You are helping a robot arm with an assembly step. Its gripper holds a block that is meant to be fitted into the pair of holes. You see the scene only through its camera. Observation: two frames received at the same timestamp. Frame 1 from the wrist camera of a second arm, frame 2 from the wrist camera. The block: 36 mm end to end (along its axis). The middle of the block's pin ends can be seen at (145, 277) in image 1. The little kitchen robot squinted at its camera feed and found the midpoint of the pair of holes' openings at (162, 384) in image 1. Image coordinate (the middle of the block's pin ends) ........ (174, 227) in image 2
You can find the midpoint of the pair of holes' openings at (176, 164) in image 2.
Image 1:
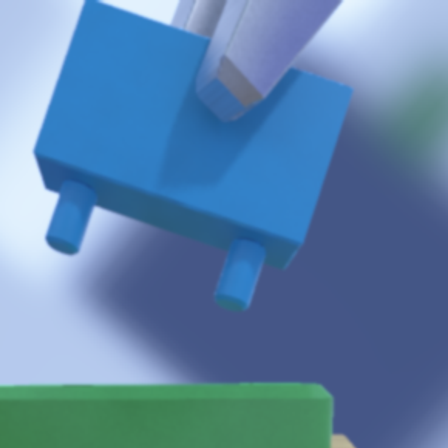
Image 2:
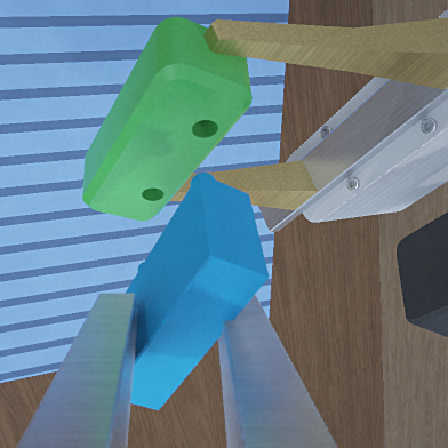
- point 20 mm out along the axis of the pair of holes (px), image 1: (161, 257)
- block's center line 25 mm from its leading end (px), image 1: (194, 130)
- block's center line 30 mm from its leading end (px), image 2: (179, 321)
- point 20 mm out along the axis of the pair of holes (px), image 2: (179, 233)
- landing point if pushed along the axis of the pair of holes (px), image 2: (172, 170)
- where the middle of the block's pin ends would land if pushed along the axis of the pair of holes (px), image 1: (145, 384)
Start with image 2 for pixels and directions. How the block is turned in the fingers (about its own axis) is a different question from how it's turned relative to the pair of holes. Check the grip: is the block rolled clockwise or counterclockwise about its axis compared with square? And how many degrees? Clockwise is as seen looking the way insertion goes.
clockwise, 27.1°
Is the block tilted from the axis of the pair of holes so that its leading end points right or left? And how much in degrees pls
left, 0.7°
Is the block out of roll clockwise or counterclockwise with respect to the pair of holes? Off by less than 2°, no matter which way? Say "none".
none
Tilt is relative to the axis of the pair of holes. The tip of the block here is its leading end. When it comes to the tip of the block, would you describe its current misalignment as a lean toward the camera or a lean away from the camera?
Away
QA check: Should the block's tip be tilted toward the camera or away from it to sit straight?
The tip should be tilted 20.9° toward the camera.
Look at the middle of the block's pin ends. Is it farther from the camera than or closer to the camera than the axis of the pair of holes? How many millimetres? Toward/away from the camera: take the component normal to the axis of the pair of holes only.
farther, 2.3 mm
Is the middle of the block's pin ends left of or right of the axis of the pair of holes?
left
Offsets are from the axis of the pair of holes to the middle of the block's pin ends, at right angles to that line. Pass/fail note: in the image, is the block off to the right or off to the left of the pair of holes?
Off to the left
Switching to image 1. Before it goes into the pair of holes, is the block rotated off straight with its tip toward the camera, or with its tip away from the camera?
It's rotated with its tip toward the camera.
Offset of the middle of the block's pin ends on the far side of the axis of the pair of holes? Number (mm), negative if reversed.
0.0
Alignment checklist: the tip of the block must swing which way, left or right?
right
